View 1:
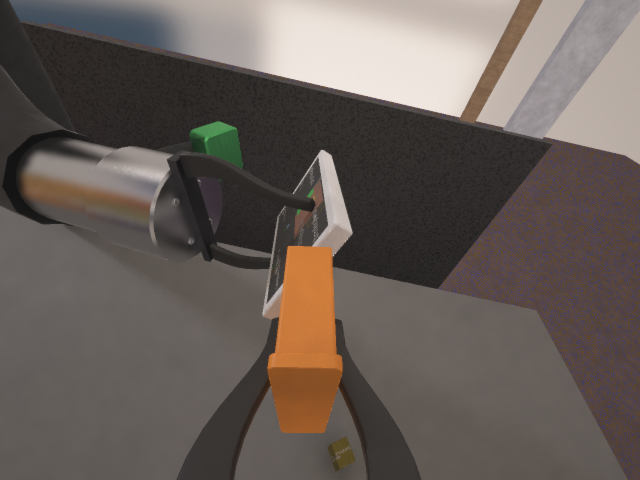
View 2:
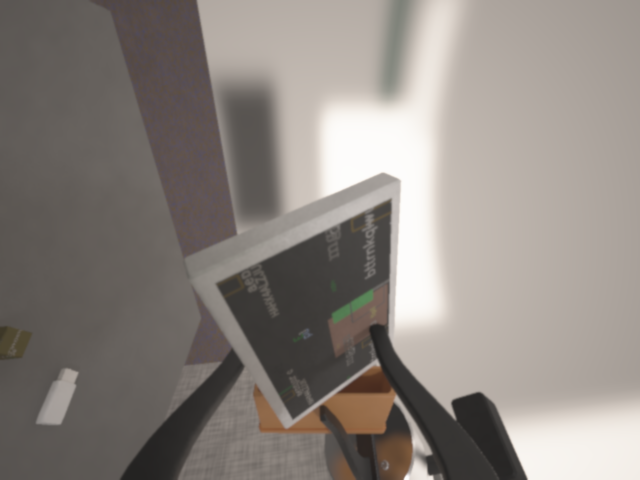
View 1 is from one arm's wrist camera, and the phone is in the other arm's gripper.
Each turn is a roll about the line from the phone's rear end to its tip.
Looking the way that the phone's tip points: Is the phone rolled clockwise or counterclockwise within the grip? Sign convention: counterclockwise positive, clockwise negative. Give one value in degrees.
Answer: +31.0
